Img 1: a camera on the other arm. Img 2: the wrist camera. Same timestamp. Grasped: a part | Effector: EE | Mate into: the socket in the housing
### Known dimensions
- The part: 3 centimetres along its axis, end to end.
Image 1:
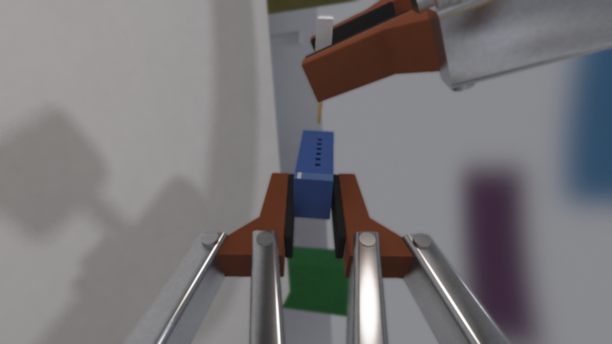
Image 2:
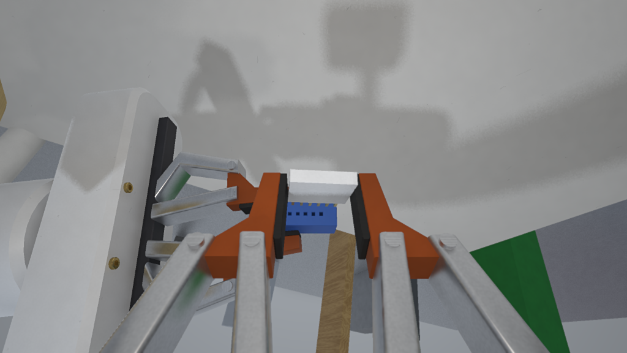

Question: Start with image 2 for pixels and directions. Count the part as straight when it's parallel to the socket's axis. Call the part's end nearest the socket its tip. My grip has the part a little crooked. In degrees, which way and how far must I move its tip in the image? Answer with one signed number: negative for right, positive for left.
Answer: -6°
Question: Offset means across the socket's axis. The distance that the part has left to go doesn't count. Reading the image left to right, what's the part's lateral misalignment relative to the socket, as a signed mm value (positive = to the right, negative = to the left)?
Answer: +5.4 mm
